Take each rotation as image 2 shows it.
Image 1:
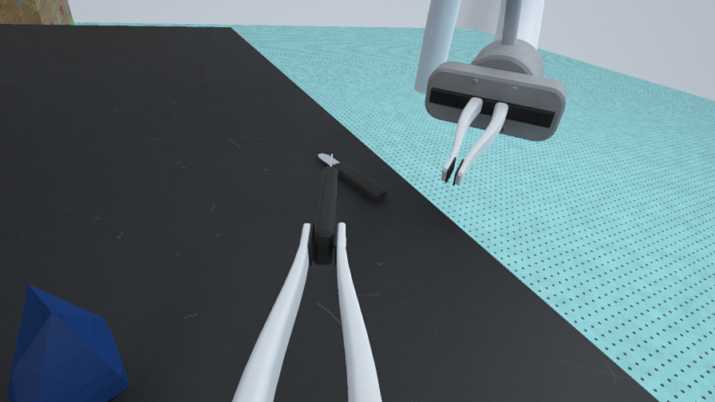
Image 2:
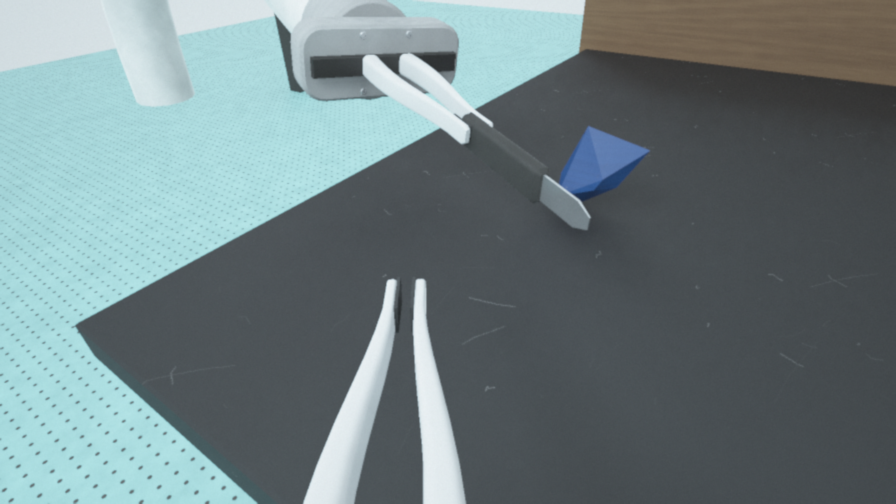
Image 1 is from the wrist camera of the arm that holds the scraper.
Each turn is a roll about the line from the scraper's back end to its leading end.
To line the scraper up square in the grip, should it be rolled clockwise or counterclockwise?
Clockwise
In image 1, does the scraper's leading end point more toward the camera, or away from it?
Away
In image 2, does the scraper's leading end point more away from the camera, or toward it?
Toward
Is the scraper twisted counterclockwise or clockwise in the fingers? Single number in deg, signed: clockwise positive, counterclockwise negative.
-5.8
